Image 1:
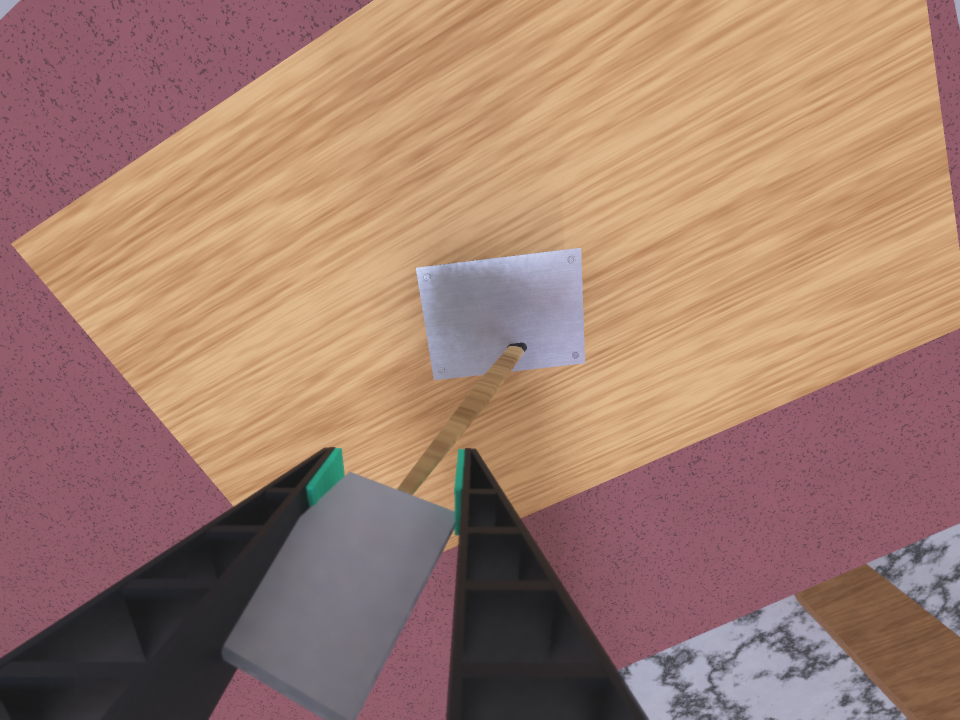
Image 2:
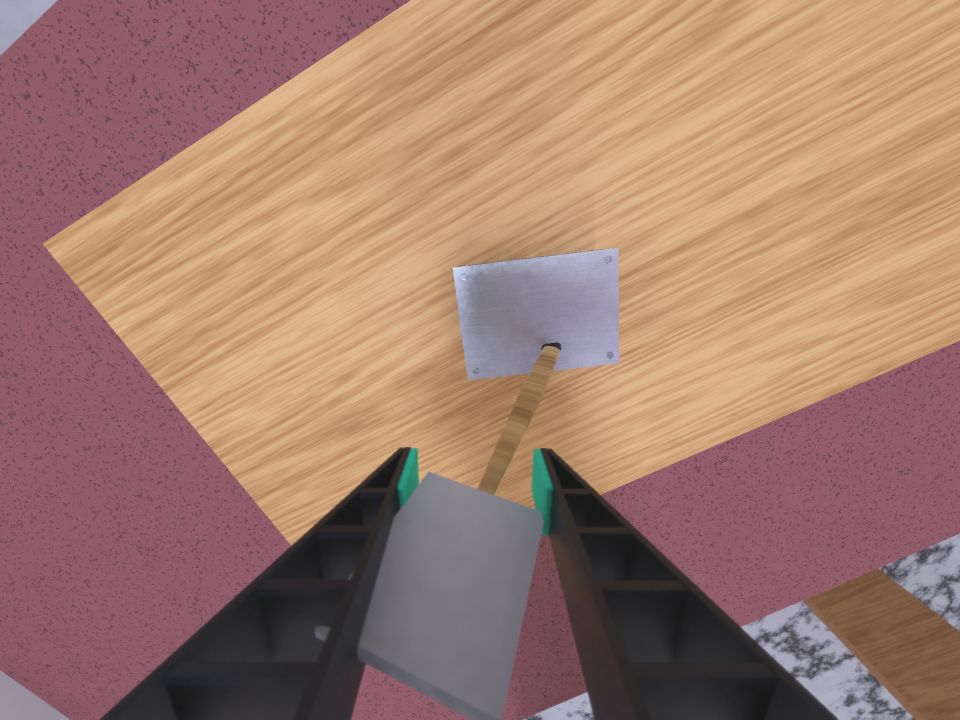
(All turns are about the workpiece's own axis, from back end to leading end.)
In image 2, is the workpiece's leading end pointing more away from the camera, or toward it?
away
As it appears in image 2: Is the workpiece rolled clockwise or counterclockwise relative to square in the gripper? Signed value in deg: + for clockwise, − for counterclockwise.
8
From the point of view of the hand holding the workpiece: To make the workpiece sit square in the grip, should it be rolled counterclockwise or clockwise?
counterclockwise
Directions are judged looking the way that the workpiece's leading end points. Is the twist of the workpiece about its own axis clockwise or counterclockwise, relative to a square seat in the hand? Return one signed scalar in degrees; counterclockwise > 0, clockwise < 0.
-8
